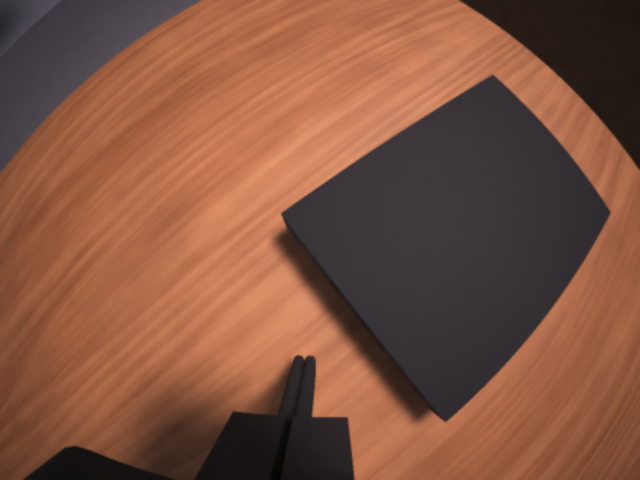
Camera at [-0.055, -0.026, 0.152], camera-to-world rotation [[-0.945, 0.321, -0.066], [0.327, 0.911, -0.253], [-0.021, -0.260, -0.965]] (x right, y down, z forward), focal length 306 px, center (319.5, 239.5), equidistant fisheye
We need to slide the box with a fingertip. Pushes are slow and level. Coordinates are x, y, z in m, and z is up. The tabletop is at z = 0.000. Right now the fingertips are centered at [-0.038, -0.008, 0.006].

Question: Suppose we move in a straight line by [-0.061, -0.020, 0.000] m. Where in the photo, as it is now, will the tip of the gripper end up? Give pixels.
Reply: [410, 285]

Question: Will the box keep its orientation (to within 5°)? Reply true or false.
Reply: true
